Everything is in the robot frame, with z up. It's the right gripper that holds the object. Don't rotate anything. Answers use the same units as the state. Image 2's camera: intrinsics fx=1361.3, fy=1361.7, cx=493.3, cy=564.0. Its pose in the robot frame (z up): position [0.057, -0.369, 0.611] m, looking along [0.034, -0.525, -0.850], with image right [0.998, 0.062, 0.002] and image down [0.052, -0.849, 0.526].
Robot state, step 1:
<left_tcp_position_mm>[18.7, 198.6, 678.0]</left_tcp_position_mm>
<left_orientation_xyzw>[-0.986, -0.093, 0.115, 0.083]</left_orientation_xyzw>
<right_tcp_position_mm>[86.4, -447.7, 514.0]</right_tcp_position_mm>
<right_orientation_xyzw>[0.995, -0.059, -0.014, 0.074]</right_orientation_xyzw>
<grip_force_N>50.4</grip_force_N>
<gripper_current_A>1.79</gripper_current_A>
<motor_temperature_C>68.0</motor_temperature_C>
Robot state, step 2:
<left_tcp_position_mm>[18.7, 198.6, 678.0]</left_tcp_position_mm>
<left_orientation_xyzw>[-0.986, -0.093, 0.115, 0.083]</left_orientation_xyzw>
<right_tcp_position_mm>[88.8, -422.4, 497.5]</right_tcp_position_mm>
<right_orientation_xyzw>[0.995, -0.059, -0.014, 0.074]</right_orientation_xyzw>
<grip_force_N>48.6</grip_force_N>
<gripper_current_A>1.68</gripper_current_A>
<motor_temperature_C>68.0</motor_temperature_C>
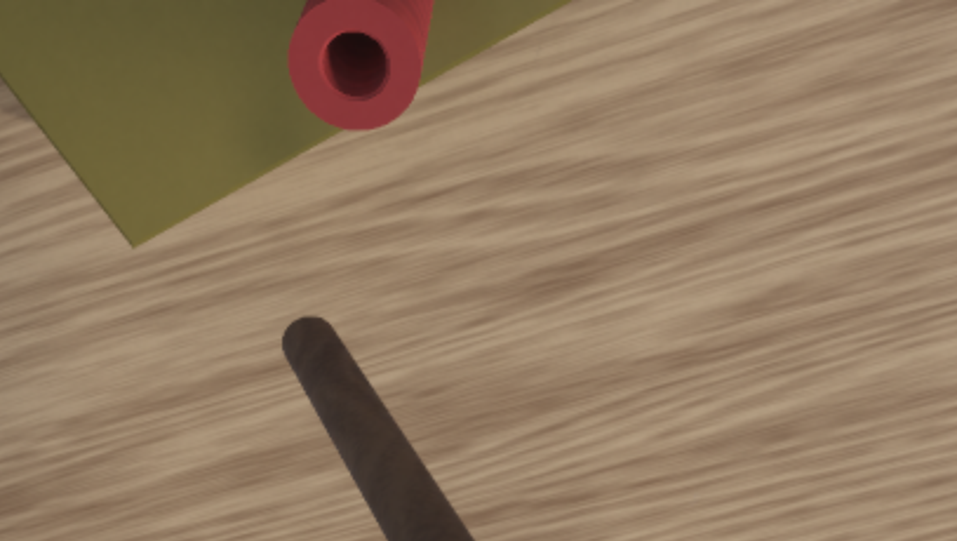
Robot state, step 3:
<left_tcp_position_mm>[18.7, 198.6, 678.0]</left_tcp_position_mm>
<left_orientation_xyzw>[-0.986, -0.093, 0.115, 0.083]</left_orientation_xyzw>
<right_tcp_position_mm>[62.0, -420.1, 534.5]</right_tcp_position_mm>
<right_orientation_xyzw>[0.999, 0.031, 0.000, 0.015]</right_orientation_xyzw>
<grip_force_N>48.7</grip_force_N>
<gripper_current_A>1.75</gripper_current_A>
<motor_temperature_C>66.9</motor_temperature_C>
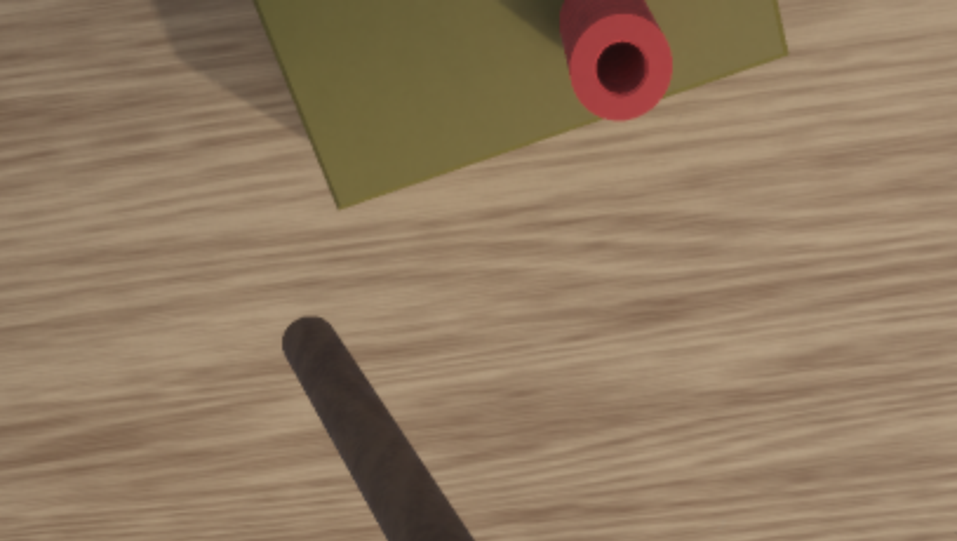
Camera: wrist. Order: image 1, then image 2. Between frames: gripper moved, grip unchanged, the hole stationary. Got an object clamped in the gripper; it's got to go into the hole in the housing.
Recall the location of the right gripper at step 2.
[88.8, -422.4, 497.5]
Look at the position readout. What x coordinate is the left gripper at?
18.7 mm
